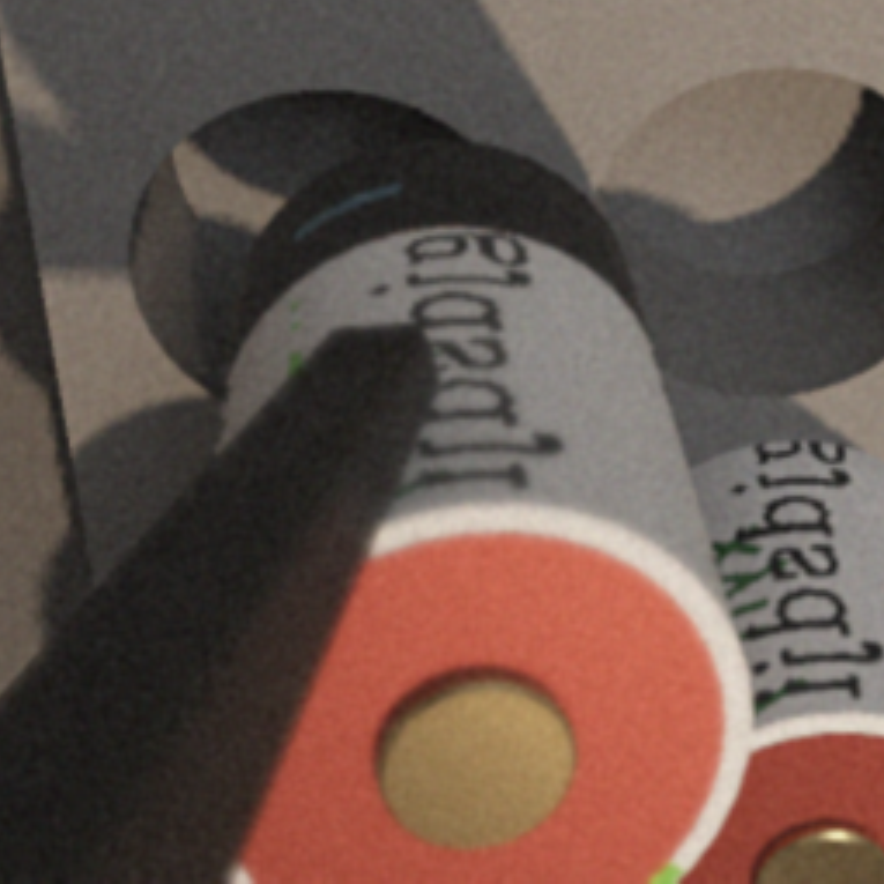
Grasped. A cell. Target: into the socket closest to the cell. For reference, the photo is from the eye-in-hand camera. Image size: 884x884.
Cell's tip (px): (437, 319)
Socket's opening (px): (333, 264)
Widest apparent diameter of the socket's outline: 403 px
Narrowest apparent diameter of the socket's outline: 338 px
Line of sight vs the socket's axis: 29 degrees
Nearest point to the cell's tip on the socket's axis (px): (321, 326)
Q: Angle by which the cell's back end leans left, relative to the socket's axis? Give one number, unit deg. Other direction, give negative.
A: -4
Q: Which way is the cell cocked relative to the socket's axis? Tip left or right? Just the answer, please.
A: Left
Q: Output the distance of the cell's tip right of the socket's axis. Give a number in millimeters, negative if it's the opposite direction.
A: +7.3
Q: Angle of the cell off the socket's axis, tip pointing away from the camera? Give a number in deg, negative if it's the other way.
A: +7
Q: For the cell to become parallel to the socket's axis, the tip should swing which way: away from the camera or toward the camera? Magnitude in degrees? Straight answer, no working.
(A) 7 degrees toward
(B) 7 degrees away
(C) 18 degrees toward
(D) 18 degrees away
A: A
